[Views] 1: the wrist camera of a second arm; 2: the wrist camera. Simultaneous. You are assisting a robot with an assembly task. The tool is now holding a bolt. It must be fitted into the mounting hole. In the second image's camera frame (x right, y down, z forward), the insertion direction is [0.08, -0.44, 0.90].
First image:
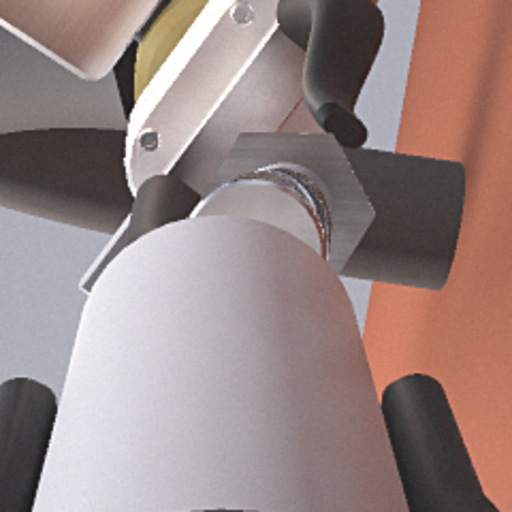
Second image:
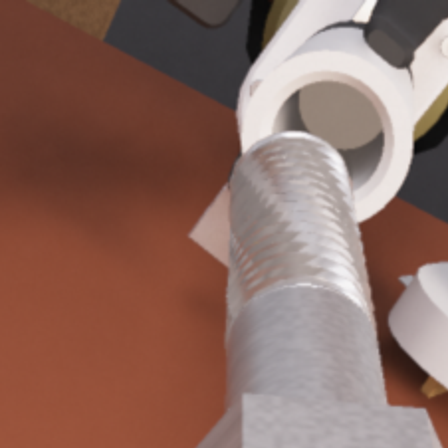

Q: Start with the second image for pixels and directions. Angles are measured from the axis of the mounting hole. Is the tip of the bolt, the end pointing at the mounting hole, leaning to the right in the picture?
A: No

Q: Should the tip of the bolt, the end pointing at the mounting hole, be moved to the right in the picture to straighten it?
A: Yes

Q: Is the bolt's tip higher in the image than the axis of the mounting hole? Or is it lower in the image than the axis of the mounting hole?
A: Lower

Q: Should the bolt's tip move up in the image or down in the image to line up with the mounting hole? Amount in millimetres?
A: Up, 2.2 mm

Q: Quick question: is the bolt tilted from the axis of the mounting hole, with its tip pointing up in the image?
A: Yes

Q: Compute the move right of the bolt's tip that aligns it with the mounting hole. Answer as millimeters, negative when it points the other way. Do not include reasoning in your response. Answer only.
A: +3.1

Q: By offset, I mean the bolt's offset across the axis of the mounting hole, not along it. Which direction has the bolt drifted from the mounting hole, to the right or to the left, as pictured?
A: It has drifted to the left.
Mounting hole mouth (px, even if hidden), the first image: (218, 349)
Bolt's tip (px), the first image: (252, 253)
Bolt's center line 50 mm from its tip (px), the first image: (278, 220)
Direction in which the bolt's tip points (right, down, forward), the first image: [-0.09, 0.19, -0.98]
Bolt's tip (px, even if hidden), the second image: (290, 187)
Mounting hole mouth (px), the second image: (326, 142)
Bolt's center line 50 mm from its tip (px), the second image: (305, 408)
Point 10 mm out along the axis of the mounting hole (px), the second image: (321, 153)
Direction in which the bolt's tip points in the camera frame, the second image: [-0.05, -0.63, 0.77]
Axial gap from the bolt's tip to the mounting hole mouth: 22.8 mm
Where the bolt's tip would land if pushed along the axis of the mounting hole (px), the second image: (306, 157)
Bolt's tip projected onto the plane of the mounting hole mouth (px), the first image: (259, 339)

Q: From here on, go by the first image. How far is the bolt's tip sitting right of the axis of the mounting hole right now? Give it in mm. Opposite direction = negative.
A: +3.7
